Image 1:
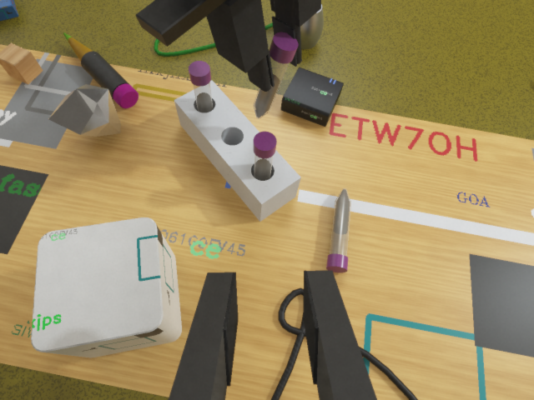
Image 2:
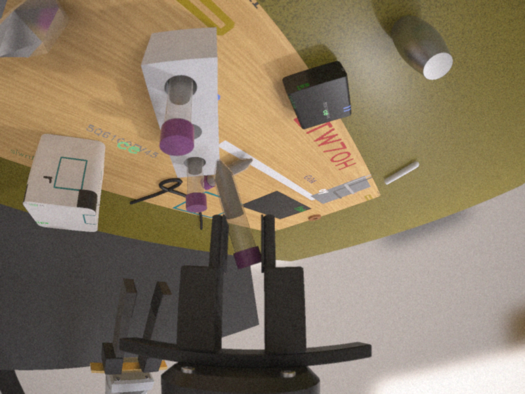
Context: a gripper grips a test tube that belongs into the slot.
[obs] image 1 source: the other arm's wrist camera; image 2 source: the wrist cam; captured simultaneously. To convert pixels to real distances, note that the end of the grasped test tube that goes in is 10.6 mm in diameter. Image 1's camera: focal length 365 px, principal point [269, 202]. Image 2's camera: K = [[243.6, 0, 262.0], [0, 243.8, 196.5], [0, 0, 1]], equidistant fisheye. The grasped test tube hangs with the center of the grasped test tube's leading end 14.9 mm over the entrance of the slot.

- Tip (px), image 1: [258, 117]
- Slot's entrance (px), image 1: [232, 136]
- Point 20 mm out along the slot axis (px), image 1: [231, 116]
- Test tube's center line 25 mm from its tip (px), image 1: [268, 88]
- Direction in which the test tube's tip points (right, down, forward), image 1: [-0.26, 0.45, 0.86]
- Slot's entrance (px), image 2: [188, 132]
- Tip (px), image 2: [218, 160]
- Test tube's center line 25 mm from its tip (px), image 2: [231, 204]
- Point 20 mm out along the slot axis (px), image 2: [188, 164]
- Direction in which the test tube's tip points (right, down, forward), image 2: [-0.31, -0.92, 0.24]
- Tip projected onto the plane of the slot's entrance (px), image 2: [217, 137]
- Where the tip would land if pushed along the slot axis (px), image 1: [257, 131]
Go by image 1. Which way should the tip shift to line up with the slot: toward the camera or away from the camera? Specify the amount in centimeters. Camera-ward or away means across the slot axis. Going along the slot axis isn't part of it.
0.35 cm toward
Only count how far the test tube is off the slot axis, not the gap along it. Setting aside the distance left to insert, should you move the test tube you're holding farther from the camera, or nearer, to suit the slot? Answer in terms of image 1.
Nearer
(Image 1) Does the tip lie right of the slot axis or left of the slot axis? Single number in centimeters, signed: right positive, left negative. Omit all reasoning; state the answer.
1.63
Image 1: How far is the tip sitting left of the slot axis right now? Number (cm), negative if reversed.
-1.63
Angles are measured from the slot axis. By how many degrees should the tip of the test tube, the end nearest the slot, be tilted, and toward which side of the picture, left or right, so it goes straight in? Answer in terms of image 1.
12° to the right
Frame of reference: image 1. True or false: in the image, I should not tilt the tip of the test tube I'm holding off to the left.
True
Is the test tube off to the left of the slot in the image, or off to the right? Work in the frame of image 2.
It's off to the right.
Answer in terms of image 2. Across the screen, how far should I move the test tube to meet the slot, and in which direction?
15.6 mm to the left
